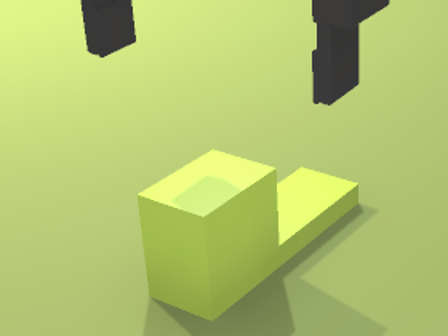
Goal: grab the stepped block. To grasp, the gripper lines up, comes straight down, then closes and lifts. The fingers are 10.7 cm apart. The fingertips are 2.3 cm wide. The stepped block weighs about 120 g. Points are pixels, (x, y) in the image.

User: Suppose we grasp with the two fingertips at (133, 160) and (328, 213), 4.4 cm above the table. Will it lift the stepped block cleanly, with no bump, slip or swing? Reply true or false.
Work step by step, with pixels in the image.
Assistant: Way in: clear.
The fingers overlap it by 0.9 cm from their tips.
Width at the pads: 3.7 cm
Once gripped, the pads press on it head-on.
Weight: about 120 g
Center of mass: (233, 227), 0.1 cm horizontally from the middle of where it's gripped
The pads can hold that.
Answer: true
